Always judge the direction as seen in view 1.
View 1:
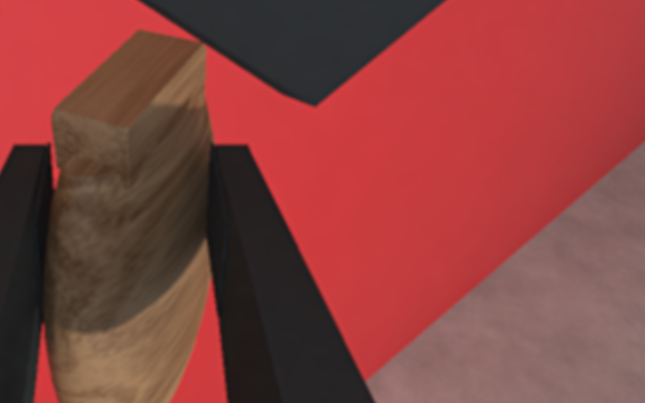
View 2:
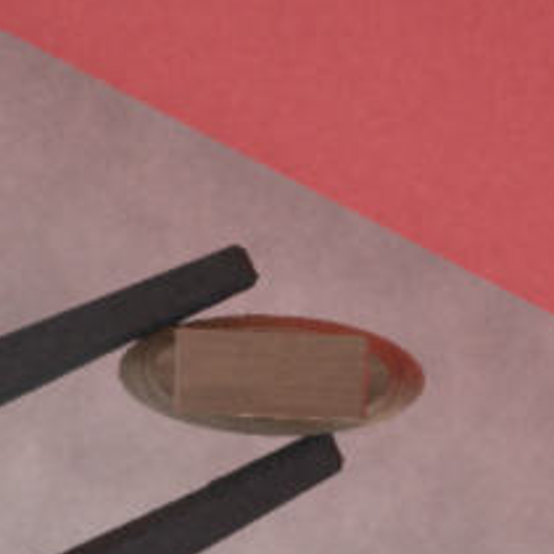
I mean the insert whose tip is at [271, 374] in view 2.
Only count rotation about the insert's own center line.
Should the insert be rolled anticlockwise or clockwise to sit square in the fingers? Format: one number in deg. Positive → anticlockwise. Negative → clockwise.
28
